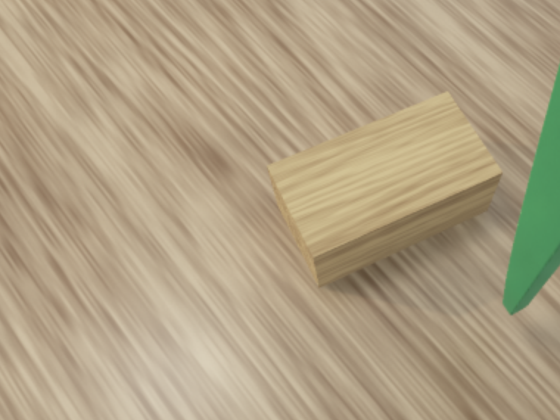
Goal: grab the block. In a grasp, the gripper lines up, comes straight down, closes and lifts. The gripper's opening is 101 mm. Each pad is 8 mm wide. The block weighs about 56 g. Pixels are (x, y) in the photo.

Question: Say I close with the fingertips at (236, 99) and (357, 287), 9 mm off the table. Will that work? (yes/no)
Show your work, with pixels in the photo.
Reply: Way in: clear.
The fingers overlap it by 22 mm from their tips.
Width at the pads: 43 mm
Once gripped, the pads press on it about 10° from head-on.
Weight: about 56 g
Center of mass: (383, 189), 29 mm horizontally from the middle of where it's gripped
The pads can hold that.
Answer: yes
